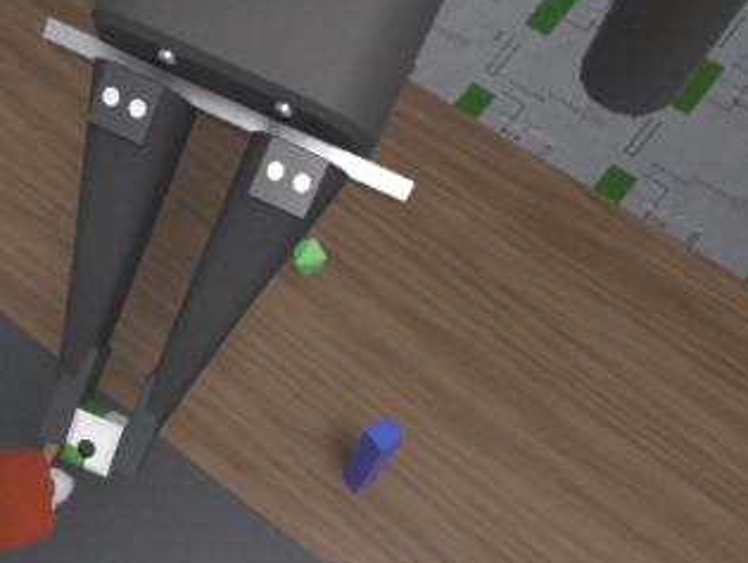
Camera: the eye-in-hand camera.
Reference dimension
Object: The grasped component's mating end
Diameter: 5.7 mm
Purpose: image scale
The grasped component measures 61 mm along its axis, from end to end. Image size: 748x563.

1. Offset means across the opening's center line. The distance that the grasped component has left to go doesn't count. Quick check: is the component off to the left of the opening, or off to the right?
It's off to the left.

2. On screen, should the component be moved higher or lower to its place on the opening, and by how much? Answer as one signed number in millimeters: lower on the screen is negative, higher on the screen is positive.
+8.6 mm

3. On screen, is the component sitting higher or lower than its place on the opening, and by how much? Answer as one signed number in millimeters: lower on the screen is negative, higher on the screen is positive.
-8.6 mm

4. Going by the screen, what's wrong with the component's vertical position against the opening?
It's low

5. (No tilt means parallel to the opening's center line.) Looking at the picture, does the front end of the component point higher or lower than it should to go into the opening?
lower

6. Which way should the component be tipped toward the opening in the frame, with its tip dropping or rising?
rising

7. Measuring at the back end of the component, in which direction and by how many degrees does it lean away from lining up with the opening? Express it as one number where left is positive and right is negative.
+9°

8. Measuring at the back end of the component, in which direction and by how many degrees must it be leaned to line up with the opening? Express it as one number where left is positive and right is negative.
-9°

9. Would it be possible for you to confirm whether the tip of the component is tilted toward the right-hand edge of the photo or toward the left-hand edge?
It is tilted toward the right-hand edge.
